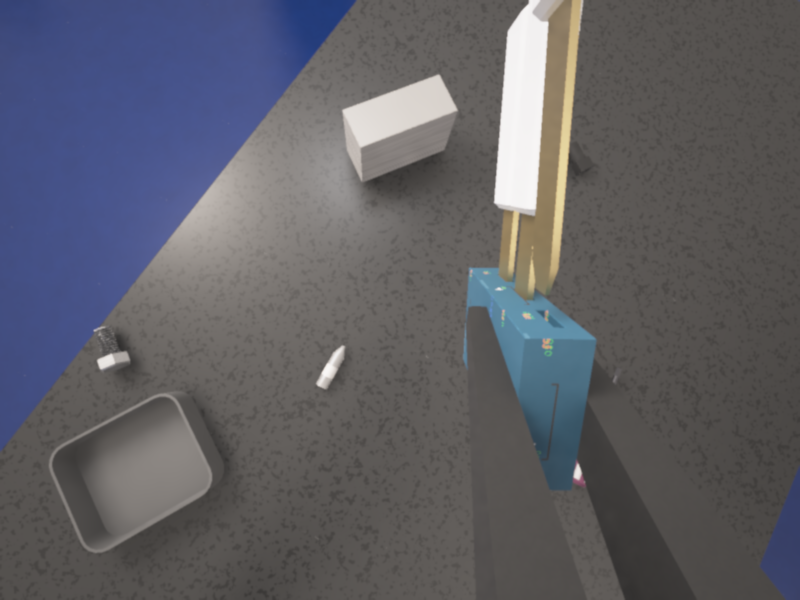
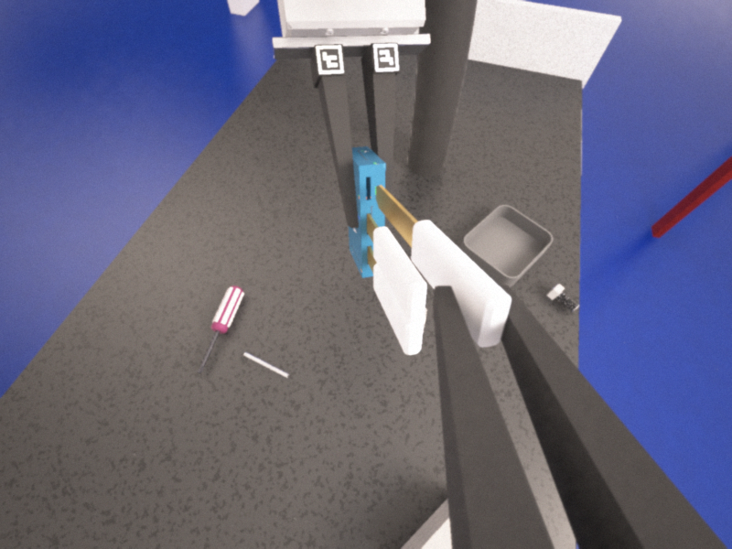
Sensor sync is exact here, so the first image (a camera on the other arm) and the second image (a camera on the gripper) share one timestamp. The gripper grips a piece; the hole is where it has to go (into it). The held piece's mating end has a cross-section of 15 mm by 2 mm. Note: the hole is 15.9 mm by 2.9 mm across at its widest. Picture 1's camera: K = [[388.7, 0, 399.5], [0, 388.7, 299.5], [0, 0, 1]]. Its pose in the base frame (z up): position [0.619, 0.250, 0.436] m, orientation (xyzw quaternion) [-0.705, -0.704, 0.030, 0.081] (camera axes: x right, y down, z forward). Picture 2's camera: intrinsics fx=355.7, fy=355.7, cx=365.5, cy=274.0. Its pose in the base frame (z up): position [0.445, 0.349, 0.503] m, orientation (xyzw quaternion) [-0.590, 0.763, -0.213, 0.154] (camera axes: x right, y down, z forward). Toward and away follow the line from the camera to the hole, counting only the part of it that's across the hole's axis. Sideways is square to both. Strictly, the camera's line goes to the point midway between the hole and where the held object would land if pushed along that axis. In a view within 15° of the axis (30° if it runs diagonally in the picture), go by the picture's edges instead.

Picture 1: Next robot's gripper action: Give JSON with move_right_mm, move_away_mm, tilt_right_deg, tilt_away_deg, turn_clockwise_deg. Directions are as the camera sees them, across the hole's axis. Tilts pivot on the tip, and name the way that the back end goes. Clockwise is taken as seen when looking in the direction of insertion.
{"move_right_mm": 2.8, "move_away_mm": 1.3, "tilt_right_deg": 2, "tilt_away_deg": 1, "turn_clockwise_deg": 0}
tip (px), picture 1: [542, 291]
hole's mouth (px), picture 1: [549, 317]
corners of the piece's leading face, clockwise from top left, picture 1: [535, 288], [539, 288], [548, 295], [545, 295]
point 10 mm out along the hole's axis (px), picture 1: [553, 283]
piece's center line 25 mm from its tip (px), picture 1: [549, 199]
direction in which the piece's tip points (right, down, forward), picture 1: [0.03, 0.96, 0.28]
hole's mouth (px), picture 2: [368, 189]
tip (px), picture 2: [376, 192]
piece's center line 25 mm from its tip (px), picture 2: [389, 206]
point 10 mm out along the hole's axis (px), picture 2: [372, 194]
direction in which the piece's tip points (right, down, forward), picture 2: [-0.29, -0.53, 0.80]
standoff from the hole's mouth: 7.7 mm
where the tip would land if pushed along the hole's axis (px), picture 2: [372, 188]
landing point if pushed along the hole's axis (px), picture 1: [538, 317]

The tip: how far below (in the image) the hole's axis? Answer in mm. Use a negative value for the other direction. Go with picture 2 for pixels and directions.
-0.3
